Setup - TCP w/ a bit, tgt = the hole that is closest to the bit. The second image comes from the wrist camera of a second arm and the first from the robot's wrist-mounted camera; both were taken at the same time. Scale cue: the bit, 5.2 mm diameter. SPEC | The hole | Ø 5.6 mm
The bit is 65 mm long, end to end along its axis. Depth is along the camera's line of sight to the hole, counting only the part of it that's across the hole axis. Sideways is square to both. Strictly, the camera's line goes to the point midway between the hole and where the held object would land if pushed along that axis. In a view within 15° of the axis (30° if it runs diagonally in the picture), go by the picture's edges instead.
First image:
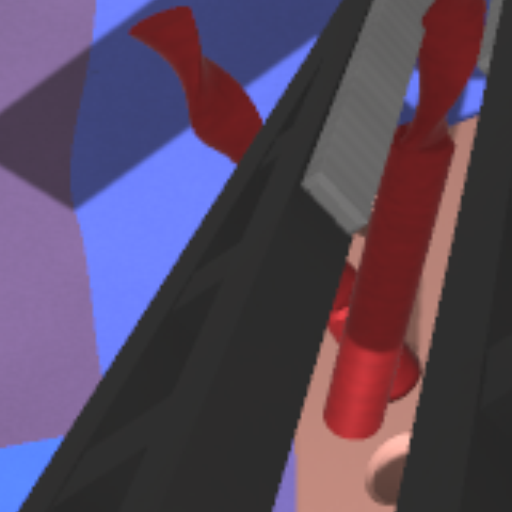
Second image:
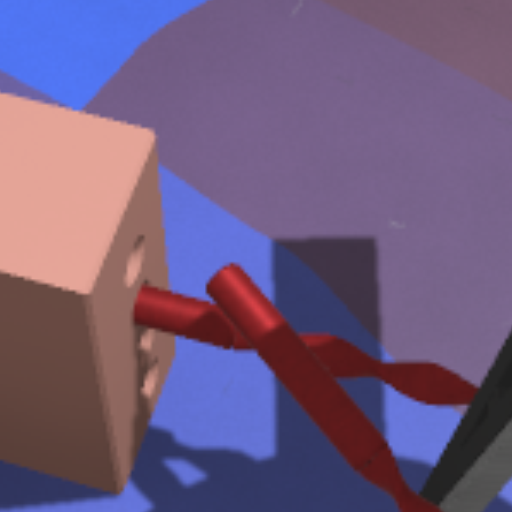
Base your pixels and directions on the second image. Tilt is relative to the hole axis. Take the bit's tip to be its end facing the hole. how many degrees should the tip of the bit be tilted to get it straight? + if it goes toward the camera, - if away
+11°
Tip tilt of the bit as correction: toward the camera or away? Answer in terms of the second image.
As correction, the tip should be tilted 11° toward the camera.
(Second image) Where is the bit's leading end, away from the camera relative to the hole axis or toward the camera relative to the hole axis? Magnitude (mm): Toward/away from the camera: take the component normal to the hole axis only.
1 mm toward
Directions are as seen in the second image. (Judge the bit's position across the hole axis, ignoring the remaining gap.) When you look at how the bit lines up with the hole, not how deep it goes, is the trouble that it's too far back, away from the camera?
No
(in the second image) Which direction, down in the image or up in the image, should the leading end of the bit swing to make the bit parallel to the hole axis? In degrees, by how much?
33° down
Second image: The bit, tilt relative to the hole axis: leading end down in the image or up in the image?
Up
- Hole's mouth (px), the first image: (399, 468)
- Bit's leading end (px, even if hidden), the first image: (352, 420)
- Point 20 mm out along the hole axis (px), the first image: (310, 342)
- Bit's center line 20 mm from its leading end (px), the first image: (400, 230)
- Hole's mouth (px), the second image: (135, 261)
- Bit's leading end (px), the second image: (220, 275)
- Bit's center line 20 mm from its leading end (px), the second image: (324, 400)
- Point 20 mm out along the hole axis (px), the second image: (292, 303)
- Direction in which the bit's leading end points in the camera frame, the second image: [-0.62, -0.75, 0.22]
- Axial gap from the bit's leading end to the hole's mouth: 11 mm
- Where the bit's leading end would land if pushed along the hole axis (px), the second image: (134, 252)
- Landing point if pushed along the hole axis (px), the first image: (399, 486)
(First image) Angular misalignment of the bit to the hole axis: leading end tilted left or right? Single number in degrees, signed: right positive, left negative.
-34
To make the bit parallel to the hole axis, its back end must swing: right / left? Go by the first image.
Left
